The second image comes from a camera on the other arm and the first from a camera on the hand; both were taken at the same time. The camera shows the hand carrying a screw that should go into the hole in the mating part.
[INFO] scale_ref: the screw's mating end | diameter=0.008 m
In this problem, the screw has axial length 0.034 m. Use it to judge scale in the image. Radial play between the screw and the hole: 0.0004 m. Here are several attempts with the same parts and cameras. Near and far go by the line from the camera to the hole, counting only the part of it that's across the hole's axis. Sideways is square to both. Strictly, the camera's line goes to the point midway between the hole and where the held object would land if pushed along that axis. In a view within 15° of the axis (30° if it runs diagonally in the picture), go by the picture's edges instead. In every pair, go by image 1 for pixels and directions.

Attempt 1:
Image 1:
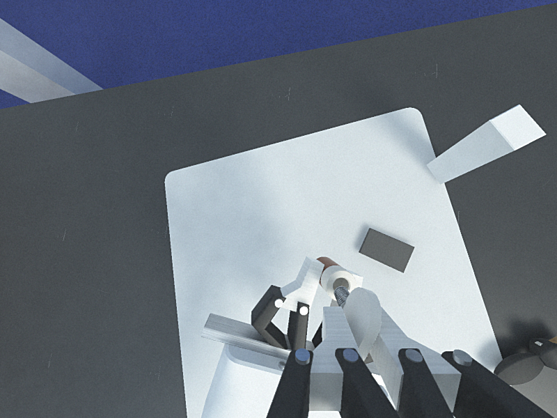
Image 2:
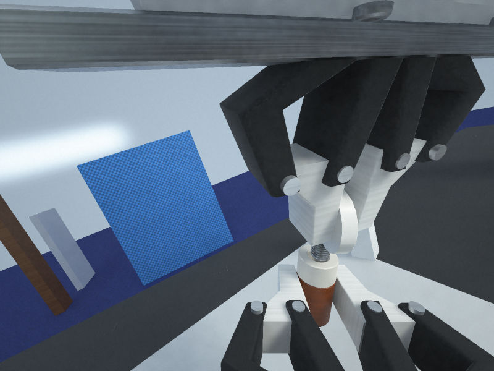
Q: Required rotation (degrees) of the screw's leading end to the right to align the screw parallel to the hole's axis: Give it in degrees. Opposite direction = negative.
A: -6

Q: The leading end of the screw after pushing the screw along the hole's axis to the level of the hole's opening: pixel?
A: [339, 290]

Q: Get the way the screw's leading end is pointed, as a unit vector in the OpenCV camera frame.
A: [0.01, -0.22, 0.98]

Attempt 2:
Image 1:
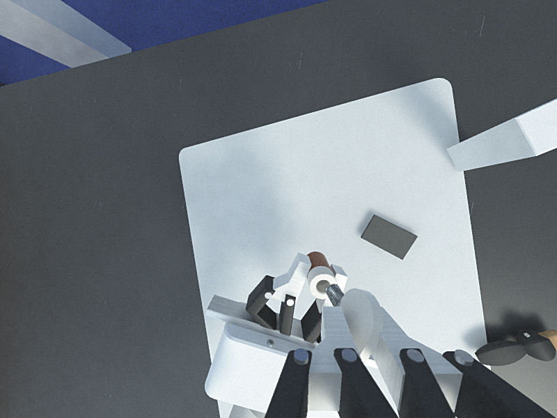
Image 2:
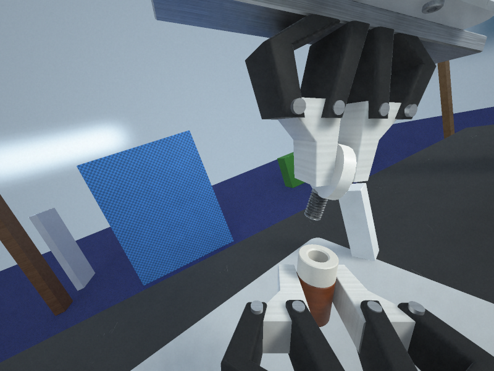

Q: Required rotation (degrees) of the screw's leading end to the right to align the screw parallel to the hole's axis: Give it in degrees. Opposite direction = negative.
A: 7

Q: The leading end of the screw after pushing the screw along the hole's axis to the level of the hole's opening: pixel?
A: [326, 274]

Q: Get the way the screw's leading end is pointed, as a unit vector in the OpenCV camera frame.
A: [-0.17, -0.32, 0.93]

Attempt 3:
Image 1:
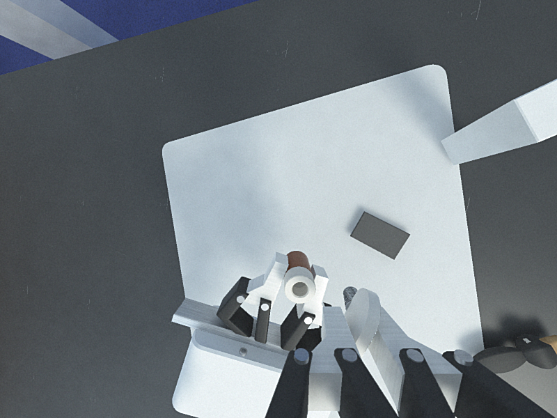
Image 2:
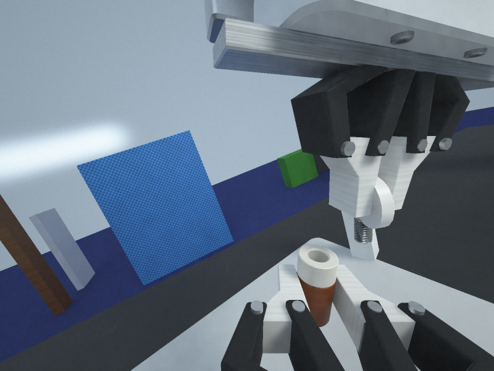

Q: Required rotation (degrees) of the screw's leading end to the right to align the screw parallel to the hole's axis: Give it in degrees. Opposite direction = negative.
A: -11

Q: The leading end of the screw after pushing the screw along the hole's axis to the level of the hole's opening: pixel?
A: [349, 289]

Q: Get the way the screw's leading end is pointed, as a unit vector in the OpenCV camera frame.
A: [0.20, -0.22, 0.95]

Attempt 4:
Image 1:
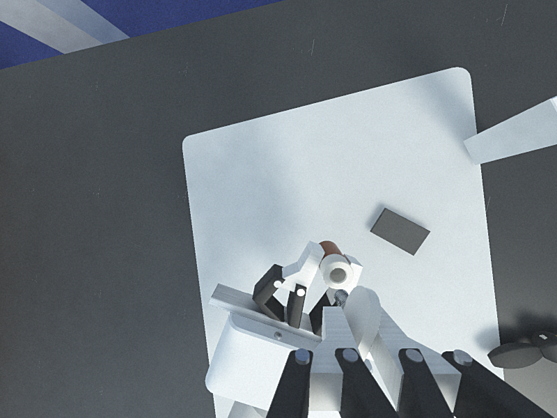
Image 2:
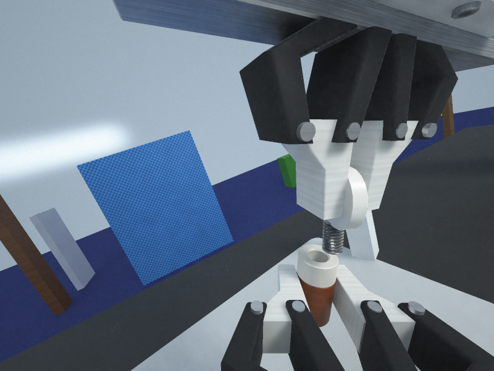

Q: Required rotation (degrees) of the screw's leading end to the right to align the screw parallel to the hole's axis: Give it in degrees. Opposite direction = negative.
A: 3

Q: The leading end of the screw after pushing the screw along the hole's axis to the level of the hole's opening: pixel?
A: [337, 287]

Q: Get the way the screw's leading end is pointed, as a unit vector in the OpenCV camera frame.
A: [0.00, -0.11, 0.99]

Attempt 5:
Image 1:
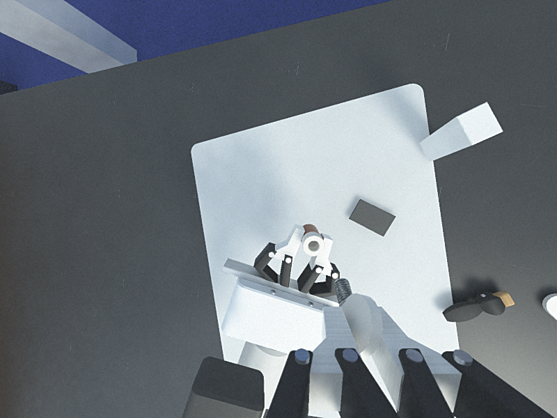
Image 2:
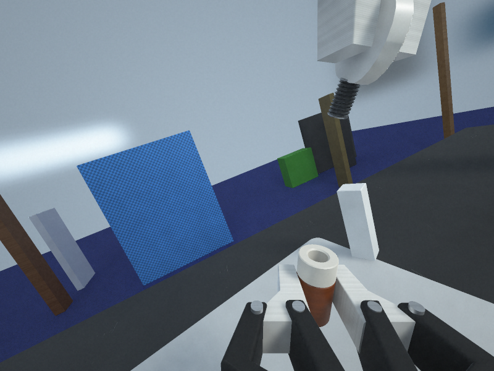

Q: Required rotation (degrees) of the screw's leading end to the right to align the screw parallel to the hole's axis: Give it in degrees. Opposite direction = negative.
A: -9

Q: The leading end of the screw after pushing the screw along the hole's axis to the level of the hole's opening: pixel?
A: [320, 240]

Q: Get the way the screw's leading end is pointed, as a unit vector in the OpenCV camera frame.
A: [0.01, -0.55, 0.83]
